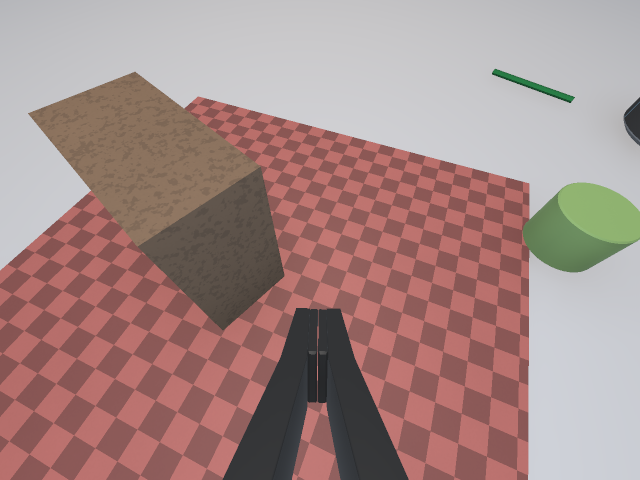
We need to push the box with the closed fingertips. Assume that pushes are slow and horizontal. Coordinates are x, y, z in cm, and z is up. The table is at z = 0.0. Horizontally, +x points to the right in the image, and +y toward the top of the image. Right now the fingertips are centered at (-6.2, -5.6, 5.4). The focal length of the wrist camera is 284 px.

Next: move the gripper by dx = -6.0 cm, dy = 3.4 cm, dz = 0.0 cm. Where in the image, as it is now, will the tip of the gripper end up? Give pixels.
(158, 239)

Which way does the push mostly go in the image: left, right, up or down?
left

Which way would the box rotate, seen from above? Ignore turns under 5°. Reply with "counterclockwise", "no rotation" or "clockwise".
clockwise

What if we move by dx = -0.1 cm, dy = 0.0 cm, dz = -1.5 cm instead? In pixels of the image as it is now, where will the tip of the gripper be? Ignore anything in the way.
(314, 342)

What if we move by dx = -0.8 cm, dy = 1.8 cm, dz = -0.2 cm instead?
(296, 279)

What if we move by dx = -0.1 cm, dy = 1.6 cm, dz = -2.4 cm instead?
(316, 308)

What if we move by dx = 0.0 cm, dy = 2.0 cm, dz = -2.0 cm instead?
(318, 294)

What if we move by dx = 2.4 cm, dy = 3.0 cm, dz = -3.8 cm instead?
(367, 289)

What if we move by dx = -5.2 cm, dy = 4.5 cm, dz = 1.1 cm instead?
(174, 197)

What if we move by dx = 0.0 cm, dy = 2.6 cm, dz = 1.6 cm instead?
(318, 233)
